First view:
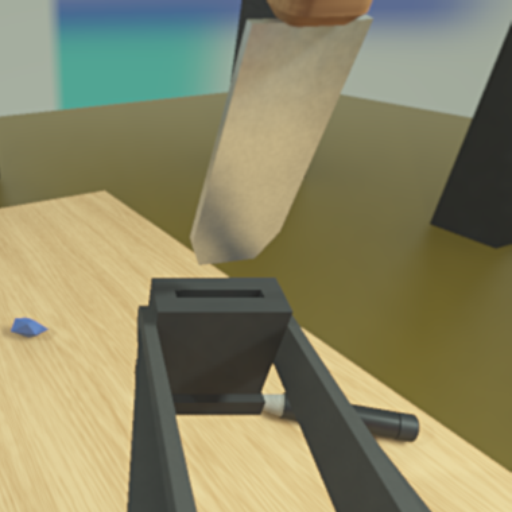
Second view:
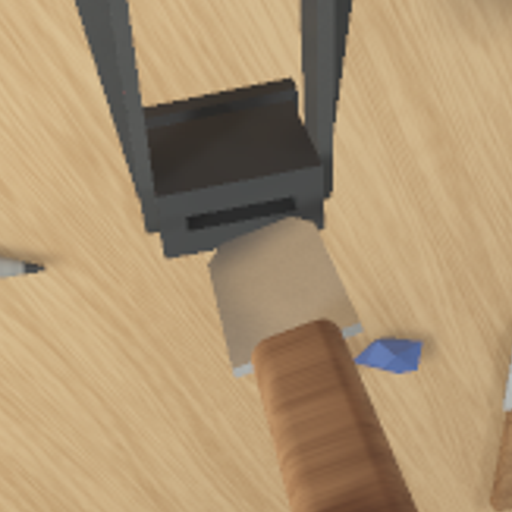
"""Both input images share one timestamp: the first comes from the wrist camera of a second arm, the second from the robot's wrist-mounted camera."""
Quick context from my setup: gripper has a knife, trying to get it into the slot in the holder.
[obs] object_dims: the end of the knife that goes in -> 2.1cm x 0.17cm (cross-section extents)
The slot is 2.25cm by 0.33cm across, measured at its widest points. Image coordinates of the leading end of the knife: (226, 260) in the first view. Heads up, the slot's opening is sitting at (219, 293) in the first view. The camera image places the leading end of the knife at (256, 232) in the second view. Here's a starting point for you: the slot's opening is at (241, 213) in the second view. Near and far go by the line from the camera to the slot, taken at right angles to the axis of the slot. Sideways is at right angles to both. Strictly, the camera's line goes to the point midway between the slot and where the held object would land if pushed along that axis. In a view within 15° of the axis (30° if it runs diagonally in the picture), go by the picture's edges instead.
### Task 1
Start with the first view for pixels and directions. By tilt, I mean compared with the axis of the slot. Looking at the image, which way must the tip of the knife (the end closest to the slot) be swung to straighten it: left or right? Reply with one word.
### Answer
right
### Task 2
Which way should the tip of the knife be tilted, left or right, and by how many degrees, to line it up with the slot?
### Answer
Right, 4 degrees
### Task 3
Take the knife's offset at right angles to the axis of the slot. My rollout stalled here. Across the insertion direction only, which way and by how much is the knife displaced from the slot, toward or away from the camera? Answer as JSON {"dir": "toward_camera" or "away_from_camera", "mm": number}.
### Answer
{"dir": "toward_camera", "mm": 2.3}
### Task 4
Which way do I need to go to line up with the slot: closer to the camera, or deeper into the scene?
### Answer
Deeper into the scene.
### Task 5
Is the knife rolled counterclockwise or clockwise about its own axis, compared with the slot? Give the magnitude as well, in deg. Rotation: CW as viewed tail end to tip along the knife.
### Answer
counterclockwise, 12°
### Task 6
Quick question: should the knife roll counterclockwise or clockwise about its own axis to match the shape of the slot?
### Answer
clockwise
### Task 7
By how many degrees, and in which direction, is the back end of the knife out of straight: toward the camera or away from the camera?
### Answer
7°, toward the camera
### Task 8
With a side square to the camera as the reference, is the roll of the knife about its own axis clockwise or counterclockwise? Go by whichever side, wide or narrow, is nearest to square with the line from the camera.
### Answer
counterclockwise
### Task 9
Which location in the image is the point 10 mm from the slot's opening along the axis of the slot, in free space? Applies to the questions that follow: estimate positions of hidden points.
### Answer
(227, 261)
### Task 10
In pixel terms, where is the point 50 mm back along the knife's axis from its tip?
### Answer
(309, 25)
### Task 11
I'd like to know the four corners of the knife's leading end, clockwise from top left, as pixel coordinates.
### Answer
(197, 263), (252, 255), (254, 258), (198, 265)
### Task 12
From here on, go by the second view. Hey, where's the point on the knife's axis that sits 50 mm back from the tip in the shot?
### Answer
(296, 348)
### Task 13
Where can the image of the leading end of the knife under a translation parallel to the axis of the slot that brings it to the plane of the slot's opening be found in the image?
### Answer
(246, 203)
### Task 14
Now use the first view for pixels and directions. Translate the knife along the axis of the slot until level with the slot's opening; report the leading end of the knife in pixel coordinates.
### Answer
(216, 299)
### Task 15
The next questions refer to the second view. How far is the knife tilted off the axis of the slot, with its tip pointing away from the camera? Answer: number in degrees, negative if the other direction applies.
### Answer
8
